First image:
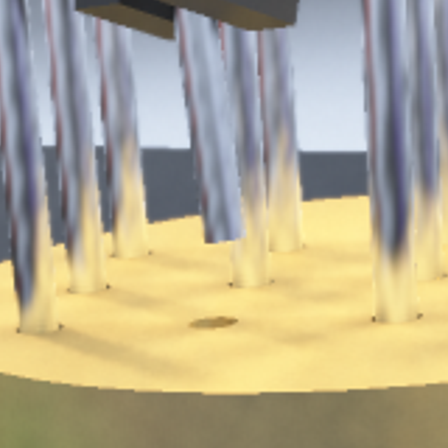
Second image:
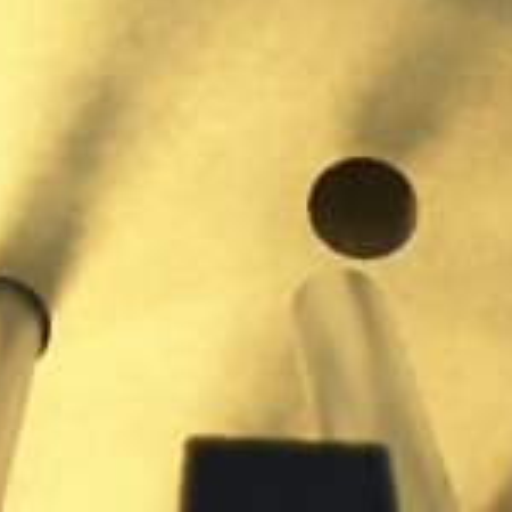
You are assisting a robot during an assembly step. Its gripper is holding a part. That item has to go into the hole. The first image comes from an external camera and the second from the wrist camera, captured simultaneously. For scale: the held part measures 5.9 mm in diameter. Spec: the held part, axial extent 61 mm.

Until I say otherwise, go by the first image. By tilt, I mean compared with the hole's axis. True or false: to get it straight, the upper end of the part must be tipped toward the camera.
True
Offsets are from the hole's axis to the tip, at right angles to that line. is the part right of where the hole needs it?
yes
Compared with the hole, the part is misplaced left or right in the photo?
Right
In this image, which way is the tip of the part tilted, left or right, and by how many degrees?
Right, 4 degrees
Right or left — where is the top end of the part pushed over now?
It is pushed over to the left.
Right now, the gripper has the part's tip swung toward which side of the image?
Right
